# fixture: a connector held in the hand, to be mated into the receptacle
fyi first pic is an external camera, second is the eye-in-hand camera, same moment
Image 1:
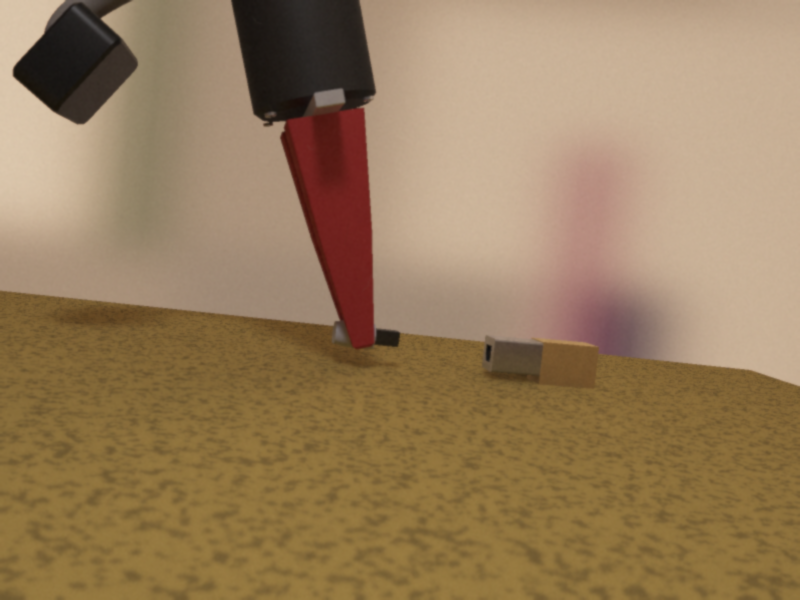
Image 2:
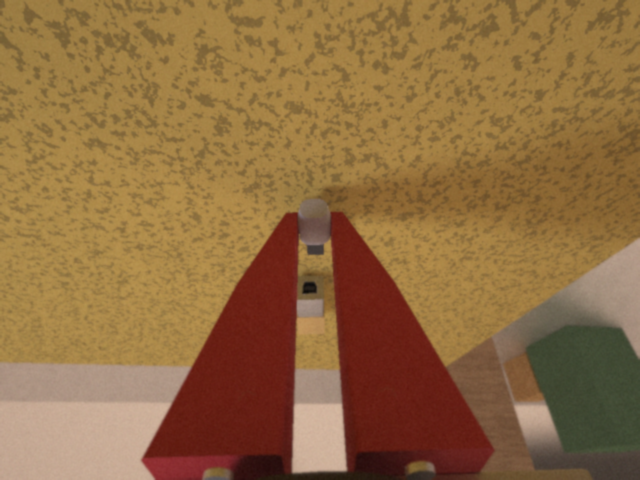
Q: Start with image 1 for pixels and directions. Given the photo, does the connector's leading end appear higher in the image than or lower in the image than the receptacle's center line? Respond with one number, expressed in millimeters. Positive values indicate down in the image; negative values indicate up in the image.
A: -3.0
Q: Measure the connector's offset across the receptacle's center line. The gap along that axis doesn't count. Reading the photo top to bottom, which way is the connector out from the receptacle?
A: Toward the top
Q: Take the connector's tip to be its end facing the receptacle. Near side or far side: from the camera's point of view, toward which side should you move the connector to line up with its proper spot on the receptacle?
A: Near side
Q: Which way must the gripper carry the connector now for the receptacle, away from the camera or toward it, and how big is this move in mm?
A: Toward the camera, 3.6 mm.
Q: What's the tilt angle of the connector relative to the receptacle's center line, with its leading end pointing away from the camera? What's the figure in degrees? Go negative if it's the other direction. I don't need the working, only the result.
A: +1
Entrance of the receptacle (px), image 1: (488, 353)
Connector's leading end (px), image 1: (397, 338)
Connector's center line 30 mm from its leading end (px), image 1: (335, 332)
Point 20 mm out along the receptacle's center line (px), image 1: (448, 349)
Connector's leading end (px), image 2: (315, 249)
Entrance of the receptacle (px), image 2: (309, 287)
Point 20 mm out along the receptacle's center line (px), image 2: (308, 270)
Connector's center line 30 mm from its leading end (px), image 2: (313, 209)
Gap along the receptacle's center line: 43.9 mm
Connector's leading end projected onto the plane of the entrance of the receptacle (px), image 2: (316, 291)
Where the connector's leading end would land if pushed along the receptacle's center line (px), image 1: (486, 346)
